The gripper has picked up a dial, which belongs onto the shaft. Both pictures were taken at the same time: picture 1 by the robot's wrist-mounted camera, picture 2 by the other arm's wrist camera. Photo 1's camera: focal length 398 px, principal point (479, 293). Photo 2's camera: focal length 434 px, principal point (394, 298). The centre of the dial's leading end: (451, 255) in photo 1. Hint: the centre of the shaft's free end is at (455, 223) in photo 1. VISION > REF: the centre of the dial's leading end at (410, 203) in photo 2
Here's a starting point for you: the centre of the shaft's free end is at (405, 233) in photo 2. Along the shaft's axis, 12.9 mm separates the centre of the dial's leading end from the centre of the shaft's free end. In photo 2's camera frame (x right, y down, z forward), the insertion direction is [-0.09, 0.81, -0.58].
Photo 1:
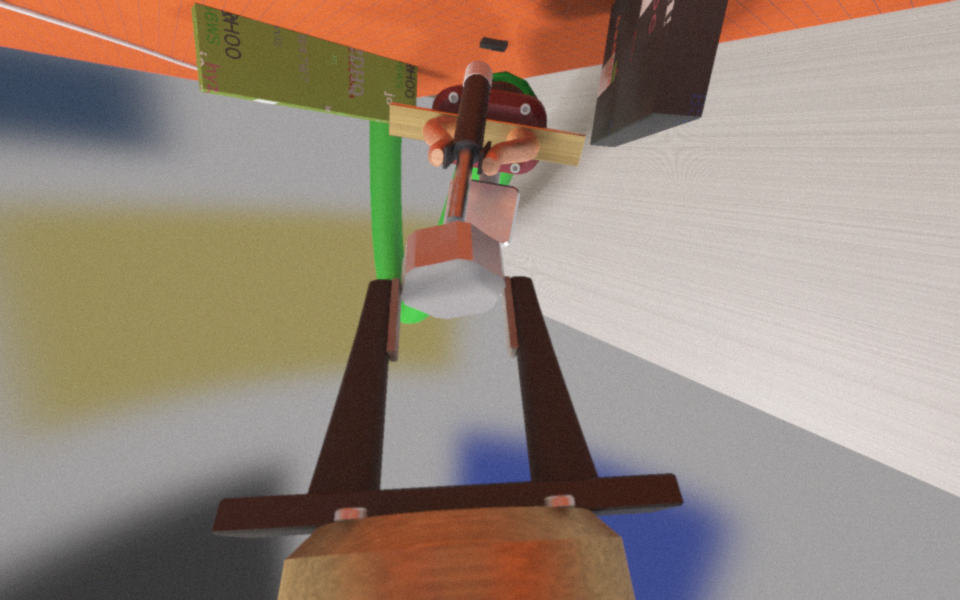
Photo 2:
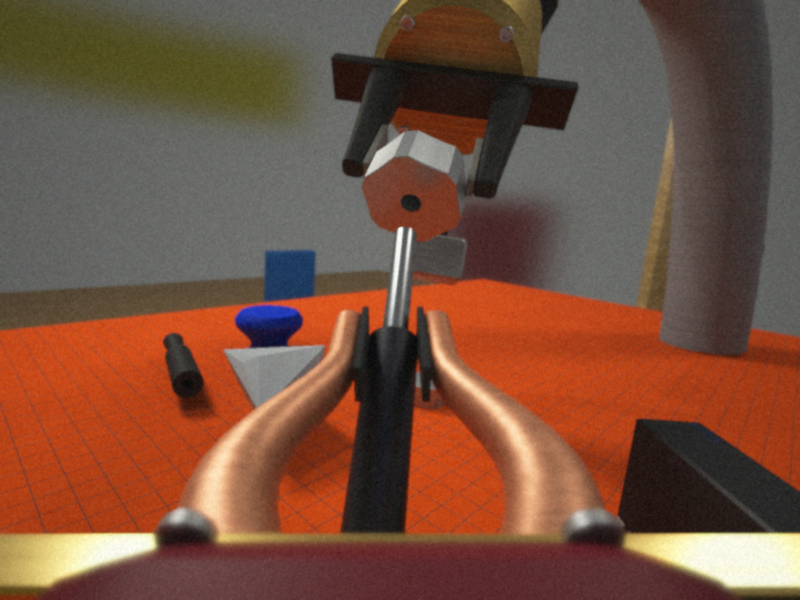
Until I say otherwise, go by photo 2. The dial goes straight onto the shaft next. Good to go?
Not yet. Tilt the dial's tail end 9 degrees left and 3 degrees to the near side, pivoting on its leading end. Move the dial 0.8 mm to the near side. Then push it straight on.
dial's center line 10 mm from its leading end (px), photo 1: (452, 283)
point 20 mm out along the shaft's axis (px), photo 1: (447, 276)
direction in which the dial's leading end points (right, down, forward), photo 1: [-0.06, -0.83, 0.55]
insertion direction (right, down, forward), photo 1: [0.09, -0.86, 0.50]
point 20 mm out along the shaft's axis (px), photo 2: (411, 184)
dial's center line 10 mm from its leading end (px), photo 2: (418, 182)
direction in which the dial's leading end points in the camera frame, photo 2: [-0.24, 0.75, -0.62]
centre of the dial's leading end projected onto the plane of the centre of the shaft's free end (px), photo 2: (407, 236)
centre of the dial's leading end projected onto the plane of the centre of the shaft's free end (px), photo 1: (456, 221)

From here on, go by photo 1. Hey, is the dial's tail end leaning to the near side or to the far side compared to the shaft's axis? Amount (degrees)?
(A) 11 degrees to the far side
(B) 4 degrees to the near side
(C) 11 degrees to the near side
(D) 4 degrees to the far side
B

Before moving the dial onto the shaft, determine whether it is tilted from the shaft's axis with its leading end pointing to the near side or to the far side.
far side
